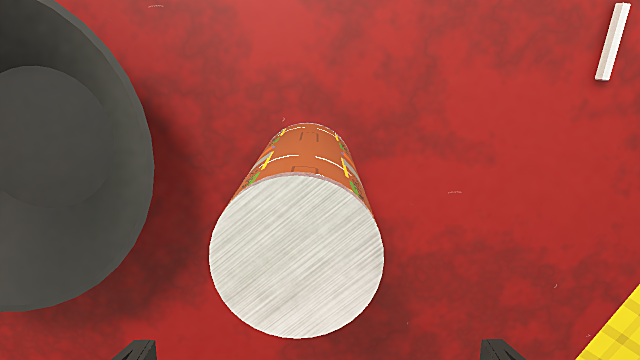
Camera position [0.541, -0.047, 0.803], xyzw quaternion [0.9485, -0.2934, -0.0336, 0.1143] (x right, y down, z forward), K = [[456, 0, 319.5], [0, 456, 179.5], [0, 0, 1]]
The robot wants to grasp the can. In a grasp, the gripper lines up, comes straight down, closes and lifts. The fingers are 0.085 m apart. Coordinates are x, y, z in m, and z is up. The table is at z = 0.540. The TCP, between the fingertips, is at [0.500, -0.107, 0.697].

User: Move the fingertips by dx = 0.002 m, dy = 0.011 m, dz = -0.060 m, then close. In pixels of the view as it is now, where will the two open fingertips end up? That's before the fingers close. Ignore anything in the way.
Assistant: [195, 236] and [416, 236]

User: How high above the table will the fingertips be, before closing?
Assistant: 0.097 m

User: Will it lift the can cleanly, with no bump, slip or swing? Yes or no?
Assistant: Yes

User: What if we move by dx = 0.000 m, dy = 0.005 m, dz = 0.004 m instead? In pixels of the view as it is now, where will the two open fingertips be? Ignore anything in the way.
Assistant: [139, 348] and [474, 348]
